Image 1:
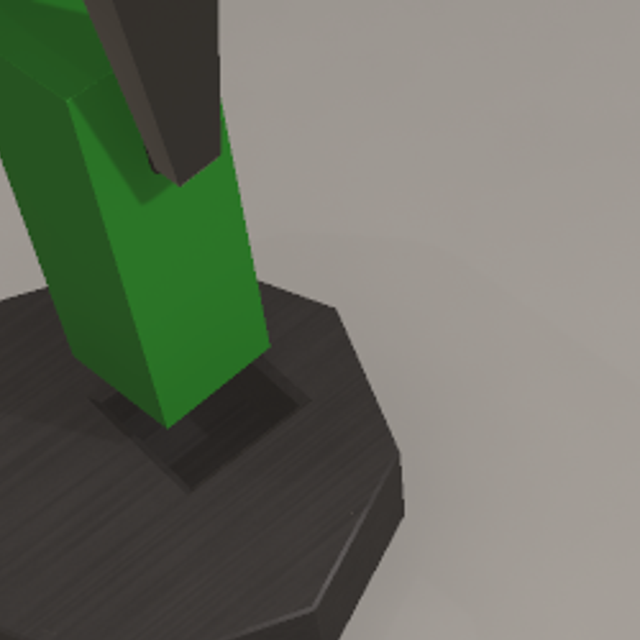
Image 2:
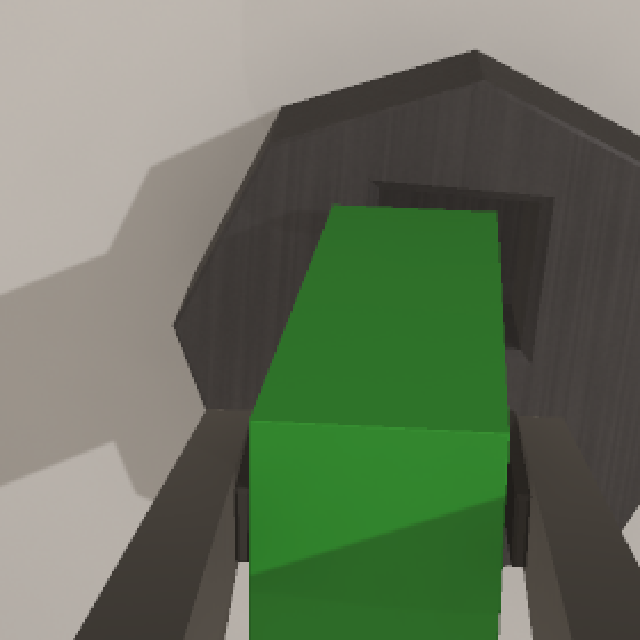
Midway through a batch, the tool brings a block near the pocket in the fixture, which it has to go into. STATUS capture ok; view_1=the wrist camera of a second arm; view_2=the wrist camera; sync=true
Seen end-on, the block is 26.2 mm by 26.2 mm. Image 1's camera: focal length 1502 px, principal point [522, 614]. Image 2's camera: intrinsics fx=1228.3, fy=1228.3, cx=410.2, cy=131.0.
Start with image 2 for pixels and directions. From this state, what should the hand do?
Tilt the block's rear end 3° to the right and 3° further from the camera, pivoting on its leading end. Turn it 4° clockwise, as seen from its rear end. Move the block 6.7 mm to the right and 1.8 mm further from the camera. Then push it straight in.
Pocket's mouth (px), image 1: [199, 398]
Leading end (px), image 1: [172, 352]
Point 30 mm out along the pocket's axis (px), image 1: [171, 300]
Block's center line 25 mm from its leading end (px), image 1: [145, 257]
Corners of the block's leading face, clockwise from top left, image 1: [73, 356], [176, 279], [270, 347], [167, 429]
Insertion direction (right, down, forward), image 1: [-0.03, 0.45, 0.89]
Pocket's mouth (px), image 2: [452, 274]
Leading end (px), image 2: [412, 285]
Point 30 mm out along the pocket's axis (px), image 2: [460, 355]
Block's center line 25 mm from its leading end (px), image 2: [403, 348]
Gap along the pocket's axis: 7.6 mm
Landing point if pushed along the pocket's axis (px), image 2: [412, 267]
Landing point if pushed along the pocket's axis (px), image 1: [179, 375]
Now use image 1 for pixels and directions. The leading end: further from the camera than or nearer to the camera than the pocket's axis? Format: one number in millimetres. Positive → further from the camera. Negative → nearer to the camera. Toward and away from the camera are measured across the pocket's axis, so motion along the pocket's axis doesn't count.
6.4
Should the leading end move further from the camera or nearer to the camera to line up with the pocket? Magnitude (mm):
6.4 mm nearer
